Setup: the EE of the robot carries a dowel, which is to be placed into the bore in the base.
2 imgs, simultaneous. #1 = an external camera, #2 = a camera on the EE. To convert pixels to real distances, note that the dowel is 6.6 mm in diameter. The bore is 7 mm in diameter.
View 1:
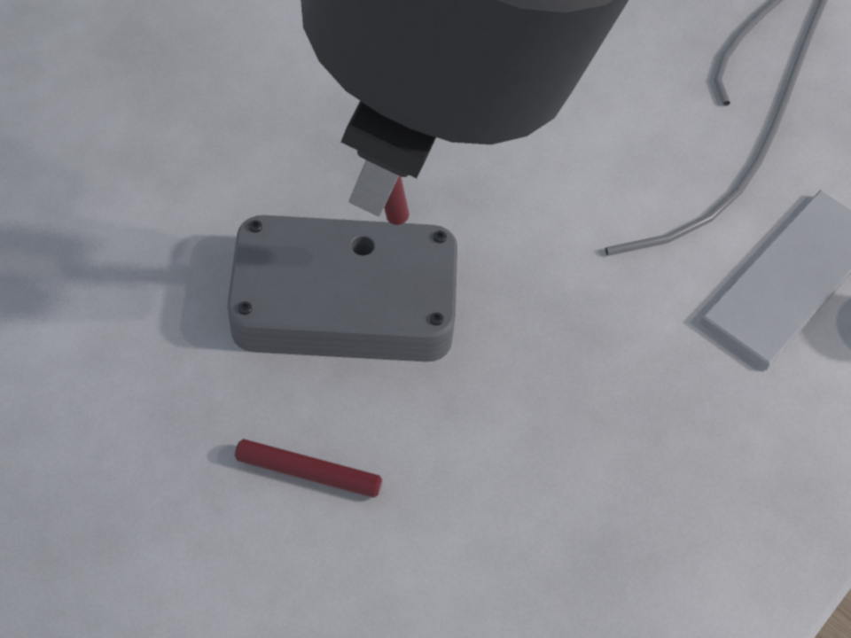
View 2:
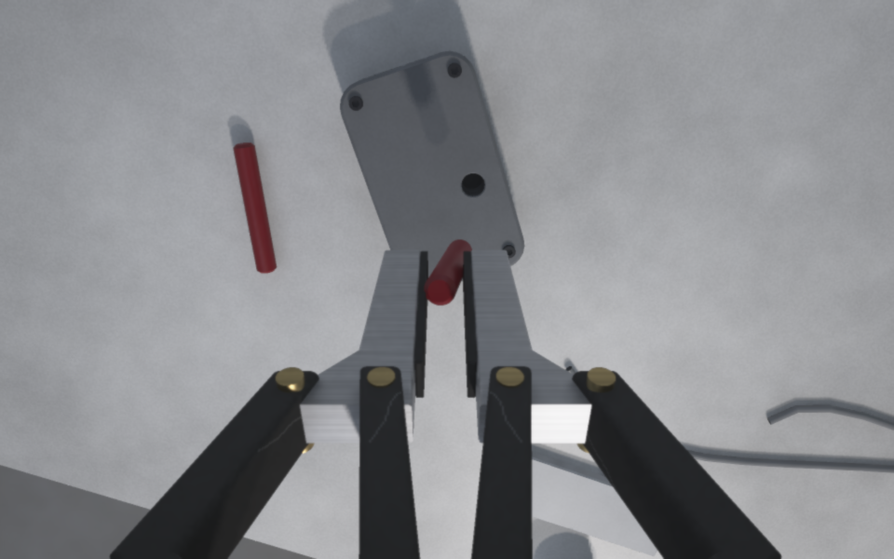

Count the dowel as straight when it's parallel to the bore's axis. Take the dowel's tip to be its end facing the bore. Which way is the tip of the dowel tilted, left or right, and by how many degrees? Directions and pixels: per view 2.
Right, 7 degrees

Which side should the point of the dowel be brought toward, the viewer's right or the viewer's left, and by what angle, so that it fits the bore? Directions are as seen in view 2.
The viewer's left, 7°

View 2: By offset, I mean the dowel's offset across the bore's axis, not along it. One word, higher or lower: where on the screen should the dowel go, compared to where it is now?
higher

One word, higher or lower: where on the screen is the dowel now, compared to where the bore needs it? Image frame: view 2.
lower

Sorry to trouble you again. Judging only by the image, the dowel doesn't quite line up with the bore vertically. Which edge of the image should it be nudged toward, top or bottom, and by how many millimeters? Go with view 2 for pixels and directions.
Top, 12.1 mm

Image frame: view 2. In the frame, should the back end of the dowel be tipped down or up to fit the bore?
down

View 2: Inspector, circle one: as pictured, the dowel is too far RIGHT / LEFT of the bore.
Left
